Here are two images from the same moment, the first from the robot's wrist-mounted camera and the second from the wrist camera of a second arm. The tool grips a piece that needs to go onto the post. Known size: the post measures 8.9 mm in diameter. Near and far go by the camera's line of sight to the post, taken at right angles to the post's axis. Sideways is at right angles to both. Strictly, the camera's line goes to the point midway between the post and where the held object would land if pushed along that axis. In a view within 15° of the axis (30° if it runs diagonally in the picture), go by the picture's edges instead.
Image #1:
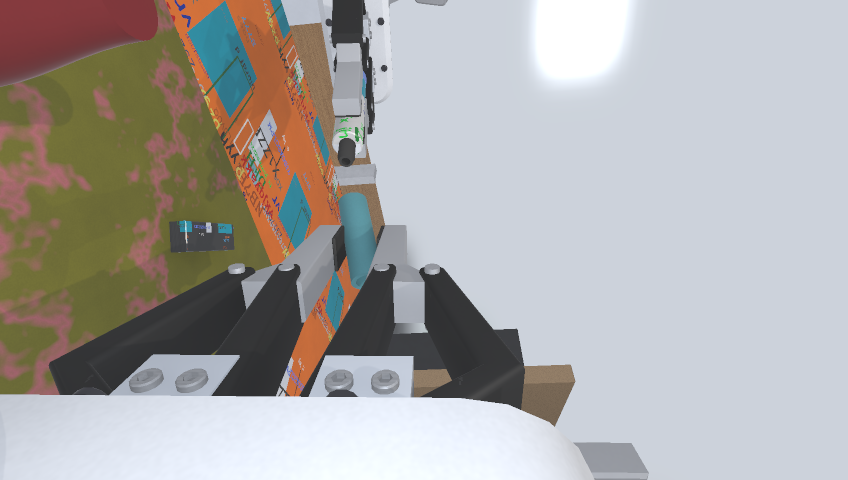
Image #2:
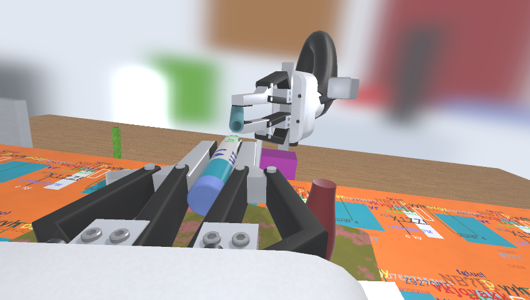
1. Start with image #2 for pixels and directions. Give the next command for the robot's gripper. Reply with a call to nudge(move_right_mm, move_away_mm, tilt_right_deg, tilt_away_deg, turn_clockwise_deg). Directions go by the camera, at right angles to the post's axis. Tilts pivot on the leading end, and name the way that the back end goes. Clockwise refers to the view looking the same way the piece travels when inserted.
nudge(4.5, 2.4, 10, 6, 0)
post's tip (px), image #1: [345, 161]
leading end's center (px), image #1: [352, 201]
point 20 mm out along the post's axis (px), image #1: [343, 187]
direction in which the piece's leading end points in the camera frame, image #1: [-0.24, -0.79, 0.56]
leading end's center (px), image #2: [236, 125]
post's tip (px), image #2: [235, 139]
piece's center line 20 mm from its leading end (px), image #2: [236, 117]
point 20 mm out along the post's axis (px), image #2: [238, 132]
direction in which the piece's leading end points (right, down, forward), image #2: [0.08, 0.49, -0.87]
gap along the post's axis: 0.027 m
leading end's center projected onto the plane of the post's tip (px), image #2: [231, 134]
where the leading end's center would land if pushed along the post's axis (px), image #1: [355, 165]

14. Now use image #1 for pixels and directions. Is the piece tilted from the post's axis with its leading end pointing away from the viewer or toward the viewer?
toward

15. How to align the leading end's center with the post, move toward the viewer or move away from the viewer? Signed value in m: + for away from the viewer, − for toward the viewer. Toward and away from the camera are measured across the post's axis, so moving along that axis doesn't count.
-0.002

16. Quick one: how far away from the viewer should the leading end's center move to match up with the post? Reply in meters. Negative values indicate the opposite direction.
-0.002

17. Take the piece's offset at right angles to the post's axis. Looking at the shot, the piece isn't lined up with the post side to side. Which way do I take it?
Left

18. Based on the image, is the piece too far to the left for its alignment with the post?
No
